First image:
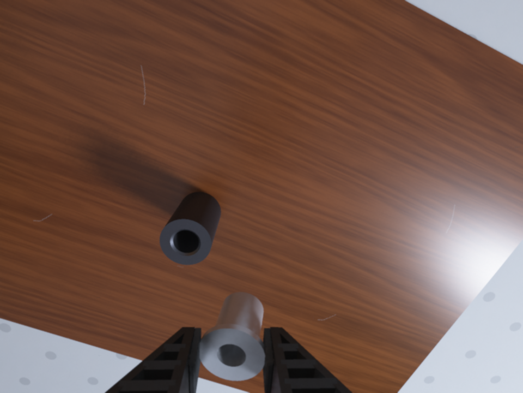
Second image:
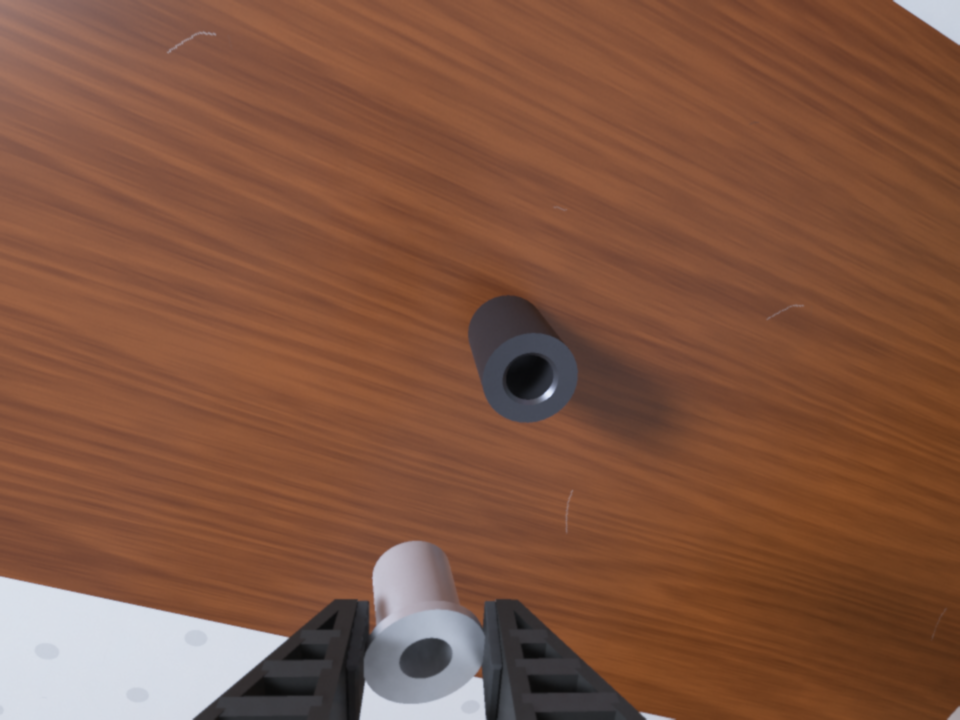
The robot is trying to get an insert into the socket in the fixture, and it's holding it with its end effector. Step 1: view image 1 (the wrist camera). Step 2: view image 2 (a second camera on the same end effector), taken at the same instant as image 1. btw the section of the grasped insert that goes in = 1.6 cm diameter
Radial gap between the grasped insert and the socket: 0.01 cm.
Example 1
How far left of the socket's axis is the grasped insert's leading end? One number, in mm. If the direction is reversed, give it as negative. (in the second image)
41
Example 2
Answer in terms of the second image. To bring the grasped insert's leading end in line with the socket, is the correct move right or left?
right
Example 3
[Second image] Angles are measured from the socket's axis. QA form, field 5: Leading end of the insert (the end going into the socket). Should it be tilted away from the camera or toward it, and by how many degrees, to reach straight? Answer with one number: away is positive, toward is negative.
1.9°
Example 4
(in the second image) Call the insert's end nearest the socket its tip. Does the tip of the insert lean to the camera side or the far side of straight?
It leans to the camera side, by 1.9°.
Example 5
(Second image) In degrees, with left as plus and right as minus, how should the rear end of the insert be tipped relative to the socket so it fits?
+6.4°
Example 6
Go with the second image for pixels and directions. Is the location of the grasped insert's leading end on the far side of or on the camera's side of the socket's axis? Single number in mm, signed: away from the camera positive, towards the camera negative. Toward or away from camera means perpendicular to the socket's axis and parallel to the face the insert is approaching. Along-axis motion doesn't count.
3
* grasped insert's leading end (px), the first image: (242, 309)
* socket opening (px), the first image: (185, 242)
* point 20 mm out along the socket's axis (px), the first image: (177, 260)
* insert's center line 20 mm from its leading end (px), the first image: (232, 351)
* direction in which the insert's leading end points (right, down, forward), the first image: [0.11, -0.34, 0.93]
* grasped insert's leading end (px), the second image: (411, 572)
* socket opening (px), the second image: (530, 379)
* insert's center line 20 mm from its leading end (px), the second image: (425, 651)
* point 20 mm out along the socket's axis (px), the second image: (543, 405)
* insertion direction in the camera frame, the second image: [-0.12, -0.36, 0.93]
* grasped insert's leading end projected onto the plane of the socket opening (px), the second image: (411, 416)
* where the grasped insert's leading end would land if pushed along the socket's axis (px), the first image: (249, 226)
